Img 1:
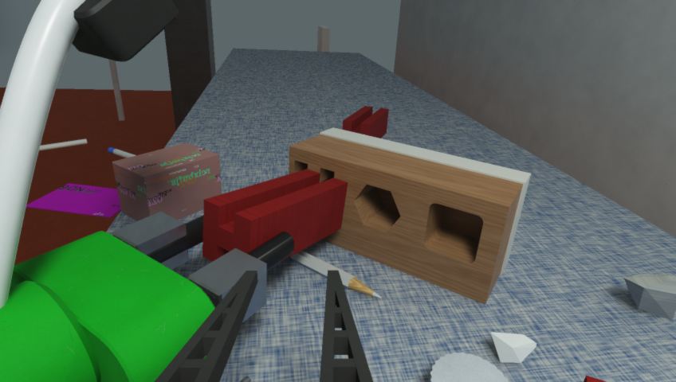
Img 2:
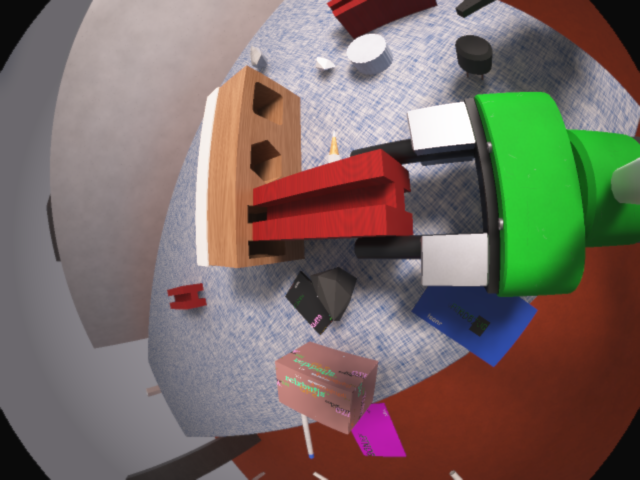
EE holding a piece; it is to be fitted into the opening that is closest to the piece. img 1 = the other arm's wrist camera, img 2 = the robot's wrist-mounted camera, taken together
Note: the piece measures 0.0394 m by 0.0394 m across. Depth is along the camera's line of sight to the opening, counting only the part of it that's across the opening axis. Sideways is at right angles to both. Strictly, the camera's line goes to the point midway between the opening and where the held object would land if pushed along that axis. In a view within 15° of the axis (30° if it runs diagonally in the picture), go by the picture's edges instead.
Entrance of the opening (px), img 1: (313, 188)
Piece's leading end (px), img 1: (324, 198)
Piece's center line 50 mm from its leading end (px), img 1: (284, 215)
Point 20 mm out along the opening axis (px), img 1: (298, 196)
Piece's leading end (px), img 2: (273, 215)
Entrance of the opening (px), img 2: (267, 231)
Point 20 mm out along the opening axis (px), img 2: (285, 230)
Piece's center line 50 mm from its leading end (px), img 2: (320, 208)
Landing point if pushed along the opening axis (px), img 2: (271, 216)
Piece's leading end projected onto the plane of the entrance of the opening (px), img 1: (325, 197)

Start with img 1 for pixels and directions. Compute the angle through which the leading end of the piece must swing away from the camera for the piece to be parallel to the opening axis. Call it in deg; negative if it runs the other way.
-3.9

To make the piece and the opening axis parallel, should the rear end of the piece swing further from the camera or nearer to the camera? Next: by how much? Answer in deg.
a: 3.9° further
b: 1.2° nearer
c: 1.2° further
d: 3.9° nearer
a

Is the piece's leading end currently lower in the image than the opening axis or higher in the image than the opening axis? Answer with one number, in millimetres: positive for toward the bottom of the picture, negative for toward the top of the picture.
11.7

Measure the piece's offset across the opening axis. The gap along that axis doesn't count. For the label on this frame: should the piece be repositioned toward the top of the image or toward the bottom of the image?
Top

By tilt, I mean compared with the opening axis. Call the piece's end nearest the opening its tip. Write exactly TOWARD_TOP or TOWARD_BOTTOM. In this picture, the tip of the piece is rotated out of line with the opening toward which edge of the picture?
TOWARD_BOTTOM

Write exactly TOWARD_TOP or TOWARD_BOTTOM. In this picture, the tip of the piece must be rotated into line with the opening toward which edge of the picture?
TOWARD_TOP

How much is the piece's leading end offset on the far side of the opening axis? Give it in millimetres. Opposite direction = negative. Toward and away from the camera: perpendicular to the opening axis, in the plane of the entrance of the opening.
-6.9

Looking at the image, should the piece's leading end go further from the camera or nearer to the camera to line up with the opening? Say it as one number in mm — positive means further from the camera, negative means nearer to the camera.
6.9

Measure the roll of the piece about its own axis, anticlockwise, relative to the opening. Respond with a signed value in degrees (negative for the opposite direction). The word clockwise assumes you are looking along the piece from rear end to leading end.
-1.5

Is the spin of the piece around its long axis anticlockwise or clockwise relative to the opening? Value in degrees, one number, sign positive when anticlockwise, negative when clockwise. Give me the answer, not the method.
-1.5
